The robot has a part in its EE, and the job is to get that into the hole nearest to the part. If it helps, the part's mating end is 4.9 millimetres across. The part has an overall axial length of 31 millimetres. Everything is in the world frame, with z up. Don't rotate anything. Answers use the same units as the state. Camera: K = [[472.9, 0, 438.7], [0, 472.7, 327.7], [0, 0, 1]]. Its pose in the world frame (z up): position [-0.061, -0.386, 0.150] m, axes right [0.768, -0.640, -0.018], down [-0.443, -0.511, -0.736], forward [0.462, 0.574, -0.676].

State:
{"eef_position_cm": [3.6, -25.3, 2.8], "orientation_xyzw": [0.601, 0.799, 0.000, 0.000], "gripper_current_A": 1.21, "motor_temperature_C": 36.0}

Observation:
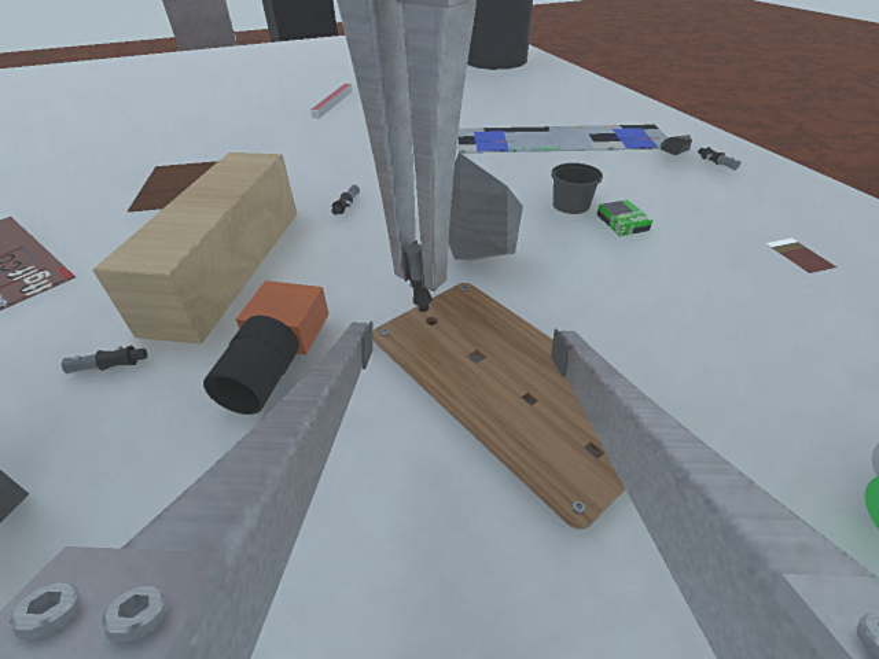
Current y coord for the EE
-25.3 cm
